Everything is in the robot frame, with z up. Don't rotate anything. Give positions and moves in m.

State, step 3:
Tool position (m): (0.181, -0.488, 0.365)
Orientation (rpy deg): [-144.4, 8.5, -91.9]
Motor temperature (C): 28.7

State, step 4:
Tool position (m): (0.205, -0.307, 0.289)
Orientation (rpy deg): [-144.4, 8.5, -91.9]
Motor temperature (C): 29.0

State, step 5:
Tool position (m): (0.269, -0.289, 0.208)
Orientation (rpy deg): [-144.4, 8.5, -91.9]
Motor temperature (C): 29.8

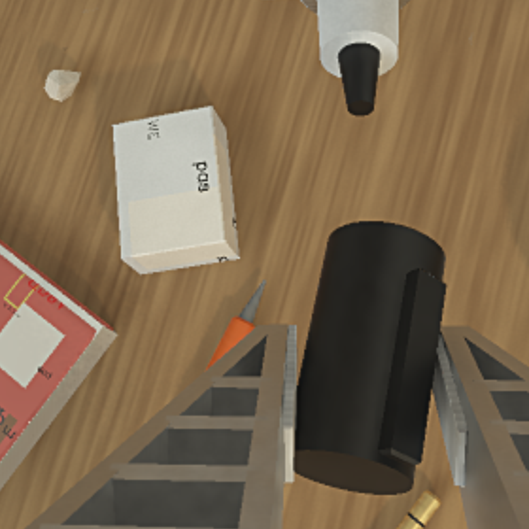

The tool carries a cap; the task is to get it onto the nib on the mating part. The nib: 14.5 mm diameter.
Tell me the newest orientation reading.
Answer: [-144.4, 8.5, -91.9]
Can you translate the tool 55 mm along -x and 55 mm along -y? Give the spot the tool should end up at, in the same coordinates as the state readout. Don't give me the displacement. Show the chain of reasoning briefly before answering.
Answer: Now at (0.269, -0.289, 0.208)
Move by (-0.055, -0.055, 0.000)
x: 0.269 - 0.055 = 0.214
y: -0.289 - 0.055 = -0.344
z: 0.208 + 0.000 = 0.208
So: (0.214, -0.344, 0.208)
